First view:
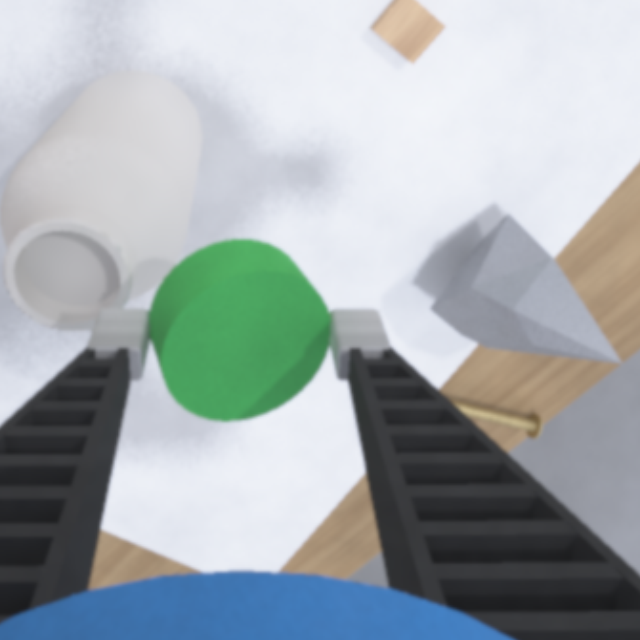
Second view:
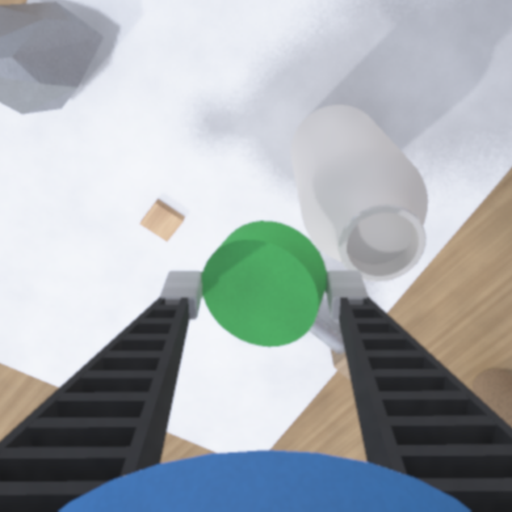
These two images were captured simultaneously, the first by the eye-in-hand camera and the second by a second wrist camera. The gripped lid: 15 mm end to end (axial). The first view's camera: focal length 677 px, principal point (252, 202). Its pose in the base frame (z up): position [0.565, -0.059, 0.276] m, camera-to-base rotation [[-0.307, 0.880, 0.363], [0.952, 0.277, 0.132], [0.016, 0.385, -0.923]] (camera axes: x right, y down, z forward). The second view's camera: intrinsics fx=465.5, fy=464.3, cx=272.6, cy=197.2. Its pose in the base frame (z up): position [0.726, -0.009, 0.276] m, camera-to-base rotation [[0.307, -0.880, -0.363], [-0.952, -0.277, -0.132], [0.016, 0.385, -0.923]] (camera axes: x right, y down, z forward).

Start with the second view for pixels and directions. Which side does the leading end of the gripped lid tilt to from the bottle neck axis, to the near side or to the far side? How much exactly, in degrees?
6 degrees to the far side
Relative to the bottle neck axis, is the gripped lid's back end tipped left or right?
left
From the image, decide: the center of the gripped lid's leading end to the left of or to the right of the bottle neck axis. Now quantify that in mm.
40.4 mm left
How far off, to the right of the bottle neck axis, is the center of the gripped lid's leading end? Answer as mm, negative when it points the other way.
-40.4
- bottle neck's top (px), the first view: (67, 278)
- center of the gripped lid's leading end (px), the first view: (229, 311)
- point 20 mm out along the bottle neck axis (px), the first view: (46, 321)
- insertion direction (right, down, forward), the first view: [-0.02, -0.39, 0.92]
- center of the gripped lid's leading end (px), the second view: (271, 271)
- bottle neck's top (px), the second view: (382, 245)
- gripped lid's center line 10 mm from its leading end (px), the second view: (262, 287)
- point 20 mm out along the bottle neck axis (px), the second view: (396, 274)
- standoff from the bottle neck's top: 17.3 mm
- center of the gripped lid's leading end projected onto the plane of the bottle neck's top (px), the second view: (271, 247)
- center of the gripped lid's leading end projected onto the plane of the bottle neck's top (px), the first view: (230, 275)
